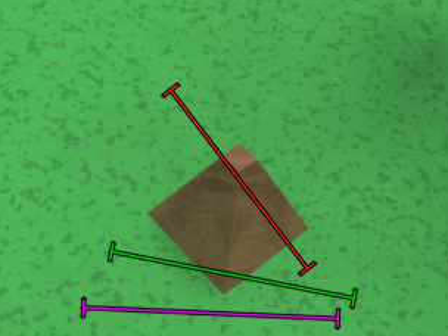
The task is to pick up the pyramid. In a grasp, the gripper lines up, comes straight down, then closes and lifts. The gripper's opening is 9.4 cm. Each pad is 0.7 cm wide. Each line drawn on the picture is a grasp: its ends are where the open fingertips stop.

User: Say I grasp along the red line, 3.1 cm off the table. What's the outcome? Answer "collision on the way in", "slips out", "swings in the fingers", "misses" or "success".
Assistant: success
